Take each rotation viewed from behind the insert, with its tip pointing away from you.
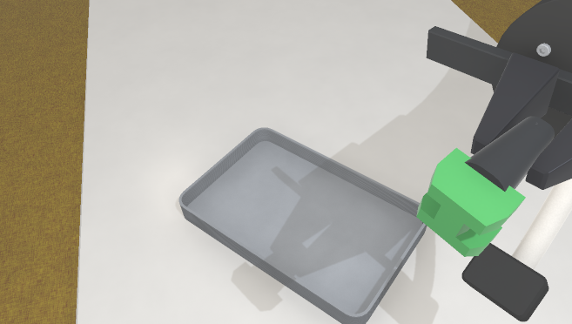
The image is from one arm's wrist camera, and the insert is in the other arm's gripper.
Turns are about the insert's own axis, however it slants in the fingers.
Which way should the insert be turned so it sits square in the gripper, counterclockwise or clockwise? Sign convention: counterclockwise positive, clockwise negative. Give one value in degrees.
-13
